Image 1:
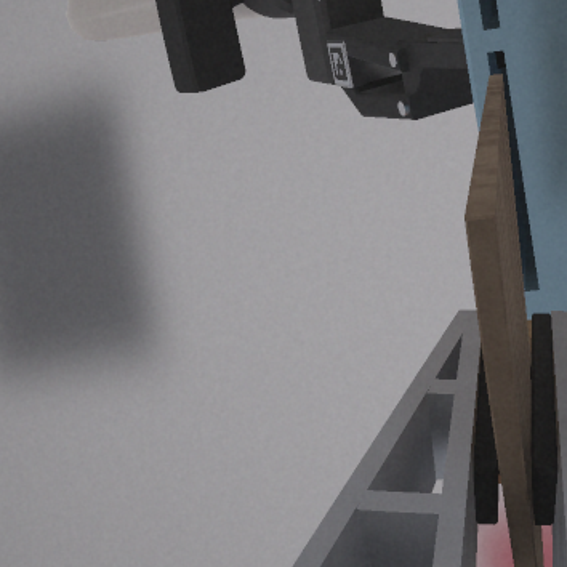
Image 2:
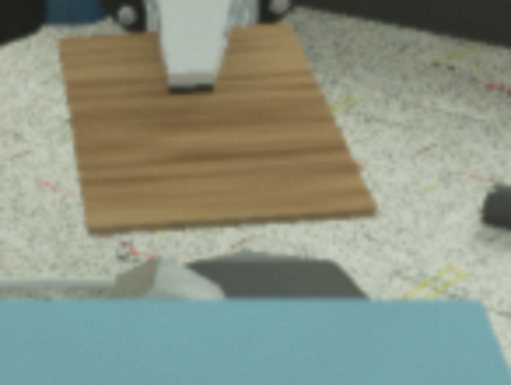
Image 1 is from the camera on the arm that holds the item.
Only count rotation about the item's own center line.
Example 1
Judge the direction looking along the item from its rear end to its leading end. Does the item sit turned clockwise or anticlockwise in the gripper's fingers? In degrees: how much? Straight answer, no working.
6 degrees anticlockwise
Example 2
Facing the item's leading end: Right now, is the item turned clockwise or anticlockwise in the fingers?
clockwise
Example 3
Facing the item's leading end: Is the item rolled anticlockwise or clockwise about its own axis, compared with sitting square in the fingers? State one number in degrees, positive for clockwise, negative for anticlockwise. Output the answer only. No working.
6
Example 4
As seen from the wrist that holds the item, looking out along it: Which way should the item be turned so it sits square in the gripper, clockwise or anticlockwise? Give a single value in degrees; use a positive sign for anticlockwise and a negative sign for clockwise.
-6
